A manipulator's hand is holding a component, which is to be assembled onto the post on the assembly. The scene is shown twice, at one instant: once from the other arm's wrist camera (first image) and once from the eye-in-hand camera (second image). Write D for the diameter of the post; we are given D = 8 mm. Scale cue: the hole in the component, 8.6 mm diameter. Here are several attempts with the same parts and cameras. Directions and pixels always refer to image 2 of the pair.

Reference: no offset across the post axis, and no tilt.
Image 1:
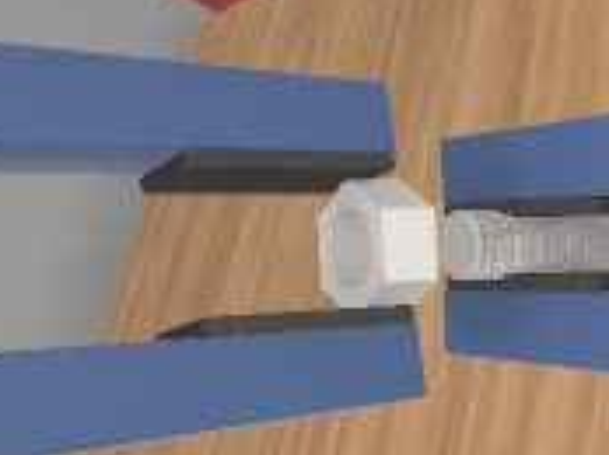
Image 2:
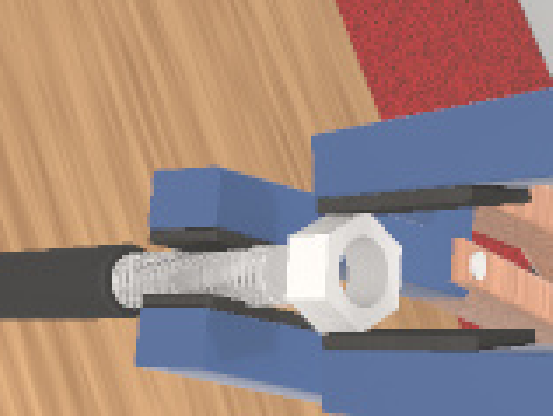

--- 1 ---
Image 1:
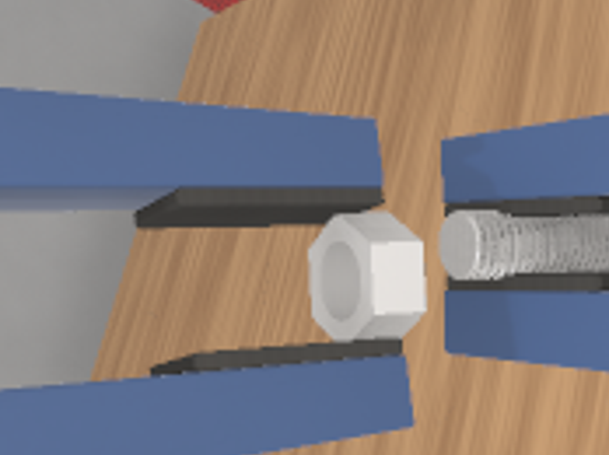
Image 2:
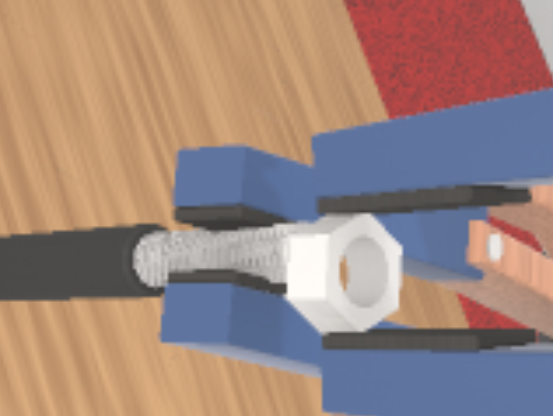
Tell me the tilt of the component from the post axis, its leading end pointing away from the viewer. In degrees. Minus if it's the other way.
0
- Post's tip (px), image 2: x=306, y=252
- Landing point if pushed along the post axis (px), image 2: x=286, y=275
